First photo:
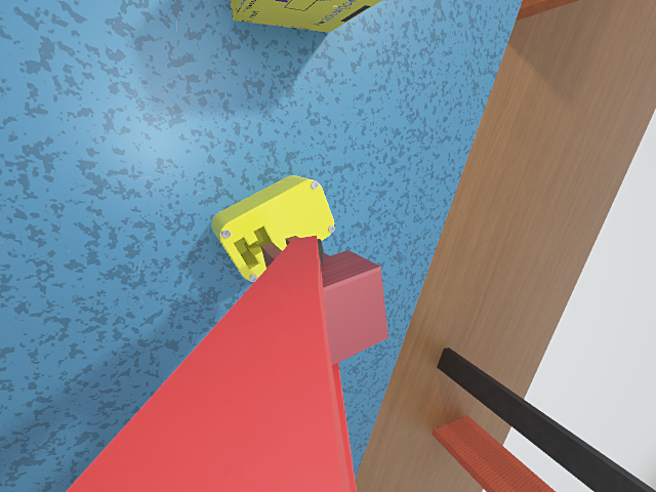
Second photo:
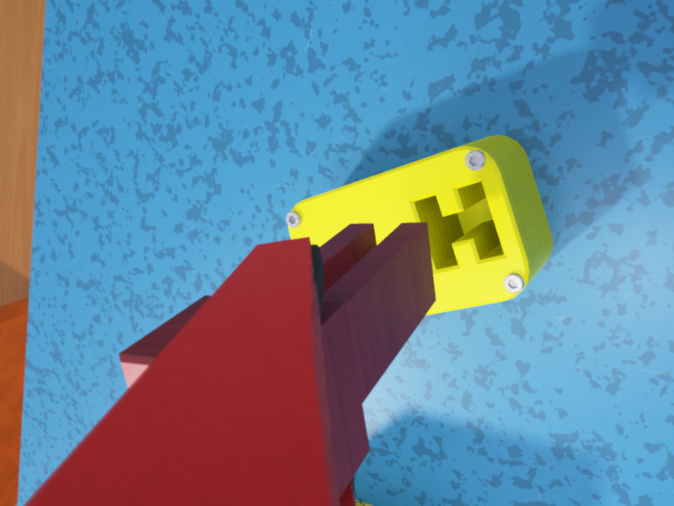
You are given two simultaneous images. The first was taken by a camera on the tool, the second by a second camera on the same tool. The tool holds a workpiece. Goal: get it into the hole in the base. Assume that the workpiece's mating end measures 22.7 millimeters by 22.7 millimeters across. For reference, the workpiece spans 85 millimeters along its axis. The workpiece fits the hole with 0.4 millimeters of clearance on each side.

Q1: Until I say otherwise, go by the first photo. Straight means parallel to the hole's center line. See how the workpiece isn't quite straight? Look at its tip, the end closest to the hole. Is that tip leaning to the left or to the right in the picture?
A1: Right
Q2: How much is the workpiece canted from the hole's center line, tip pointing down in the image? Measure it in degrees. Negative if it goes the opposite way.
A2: 5
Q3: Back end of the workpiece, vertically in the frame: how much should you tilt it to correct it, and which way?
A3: 5°, down
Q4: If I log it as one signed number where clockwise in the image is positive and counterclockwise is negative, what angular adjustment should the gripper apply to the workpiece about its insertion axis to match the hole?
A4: -15°
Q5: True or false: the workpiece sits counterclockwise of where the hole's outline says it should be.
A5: False.
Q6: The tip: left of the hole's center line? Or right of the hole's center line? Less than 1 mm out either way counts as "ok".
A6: Right
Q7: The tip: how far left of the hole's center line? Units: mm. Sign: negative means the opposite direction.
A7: -6.9
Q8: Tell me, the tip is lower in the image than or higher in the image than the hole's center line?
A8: Higher
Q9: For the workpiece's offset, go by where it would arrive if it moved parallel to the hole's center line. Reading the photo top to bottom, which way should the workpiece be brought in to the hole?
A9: Toward the bottom
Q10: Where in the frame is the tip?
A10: (282, 257)
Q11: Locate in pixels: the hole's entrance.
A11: (256, 248)
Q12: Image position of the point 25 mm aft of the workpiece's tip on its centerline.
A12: (295, 269)
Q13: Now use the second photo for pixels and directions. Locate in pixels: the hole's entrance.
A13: (456, 228)
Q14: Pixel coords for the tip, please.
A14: (392, 261)
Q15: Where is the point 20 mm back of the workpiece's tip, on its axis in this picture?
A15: (364, 290)
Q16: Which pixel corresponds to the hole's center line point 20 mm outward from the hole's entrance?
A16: (432, 243)
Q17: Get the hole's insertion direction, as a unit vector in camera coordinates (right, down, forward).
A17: [0.51, -0.26, 0.82]
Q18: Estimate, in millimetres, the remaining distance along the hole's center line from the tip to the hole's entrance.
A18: 31.5 mm
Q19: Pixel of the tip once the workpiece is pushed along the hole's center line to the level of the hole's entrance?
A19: (435, 234)
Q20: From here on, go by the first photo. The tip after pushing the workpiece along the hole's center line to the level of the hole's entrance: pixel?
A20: (265, 242)
